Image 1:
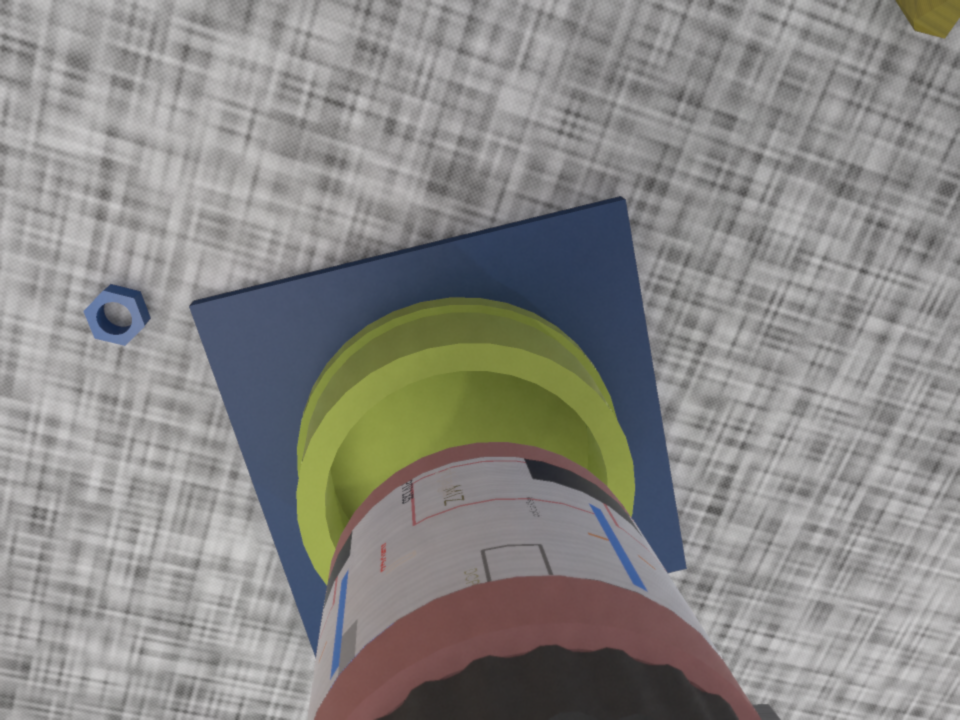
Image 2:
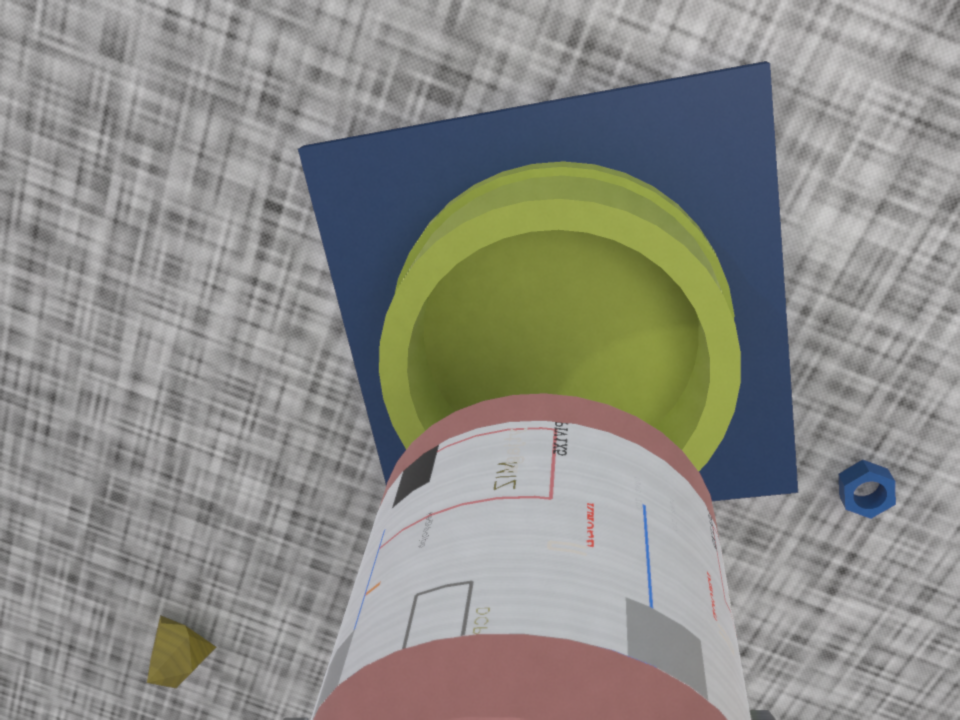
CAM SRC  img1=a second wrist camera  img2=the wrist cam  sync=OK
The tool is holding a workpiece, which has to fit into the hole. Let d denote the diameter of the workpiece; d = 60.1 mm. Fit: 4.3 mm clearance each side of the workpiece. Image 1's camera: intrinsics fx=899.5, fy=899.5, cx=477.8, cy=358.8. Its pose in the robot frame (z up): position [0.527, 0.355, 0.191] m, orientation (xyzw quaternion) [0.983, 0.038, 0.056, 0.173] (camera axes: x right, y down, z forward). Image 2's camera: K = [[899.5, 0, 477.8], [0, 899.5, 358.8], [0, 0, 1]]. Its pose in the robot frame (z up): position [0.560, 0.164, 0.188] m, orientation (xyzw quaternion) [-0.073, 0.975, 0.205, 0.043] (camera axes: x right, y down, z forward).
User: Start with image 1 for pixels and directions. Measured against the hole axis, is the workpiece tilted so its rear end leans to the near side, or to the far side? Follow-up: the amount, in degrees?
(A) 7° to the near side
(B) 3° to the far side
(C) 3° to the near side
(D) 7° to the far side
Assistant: A

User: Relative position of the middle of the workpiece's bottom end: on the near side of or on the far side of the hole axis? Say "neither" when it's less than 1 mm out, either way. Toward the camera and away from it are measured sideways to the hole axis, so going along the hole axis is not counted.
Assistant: near side

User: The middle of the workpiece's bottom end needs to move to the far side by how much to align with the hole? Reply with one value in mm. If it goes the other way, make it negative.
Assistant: 8
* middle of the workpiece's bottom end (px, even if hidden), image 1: (488, 589)
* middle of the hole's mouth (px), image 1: (468, 503)
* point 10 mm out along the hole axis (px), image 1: (472, 524)
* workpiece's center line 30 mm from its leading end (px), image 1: (508, 681)
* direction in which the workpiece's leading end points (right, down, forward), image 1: [-0.09, -0.23, 0.97]
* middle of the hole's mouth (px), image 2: (555, 376)
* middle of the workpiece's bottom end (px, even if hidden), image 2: (546, 526)
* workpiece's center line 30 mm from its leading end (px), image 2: (536, 655)
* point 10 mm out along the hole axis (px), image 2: (554, 395)
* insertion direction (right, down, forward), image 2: [0.11, -0.39, 0.91]
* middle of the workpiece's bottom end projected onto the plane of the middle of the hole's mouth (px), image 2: (555, 409)
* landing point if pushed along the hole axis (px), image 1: (466, 472)

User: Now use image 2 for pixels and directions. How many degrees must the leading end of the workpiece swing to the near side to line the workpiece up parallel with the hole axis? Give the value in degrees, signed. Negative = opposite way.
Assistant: -7

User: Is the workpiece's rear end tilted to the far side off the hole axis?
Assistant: yes
